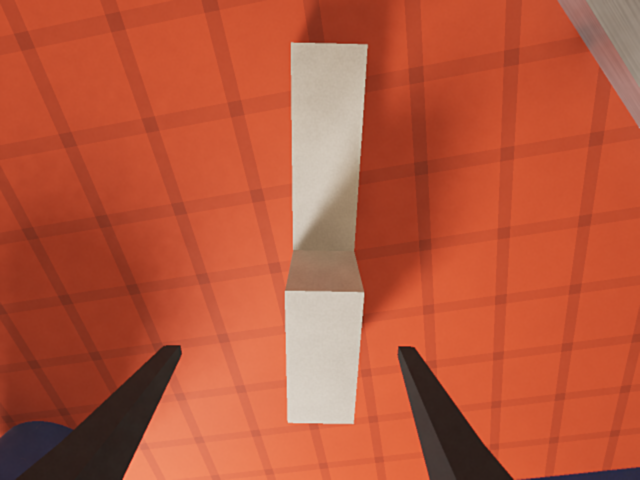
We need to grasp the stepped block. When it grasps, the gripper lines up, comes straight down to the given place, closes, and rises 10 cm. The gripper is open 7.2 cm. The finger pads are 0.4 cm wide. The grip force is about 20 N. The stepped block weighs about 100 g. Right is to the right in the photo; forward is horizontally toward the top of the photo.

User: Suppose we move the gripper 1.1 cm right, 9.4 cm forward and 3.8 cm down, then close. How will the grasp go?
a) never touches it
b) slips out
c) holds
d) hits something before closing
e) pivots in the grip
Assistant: a

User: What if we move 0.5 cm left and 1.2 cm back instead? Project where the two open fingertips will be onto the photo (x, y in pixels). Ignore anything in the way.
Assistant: (173, 376) and (380, 377)

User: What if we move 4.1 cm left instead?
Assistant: (59, 348) and (274, 349)

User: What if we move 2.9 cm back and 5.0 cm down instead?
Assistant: (230, 328) and (370, 328)
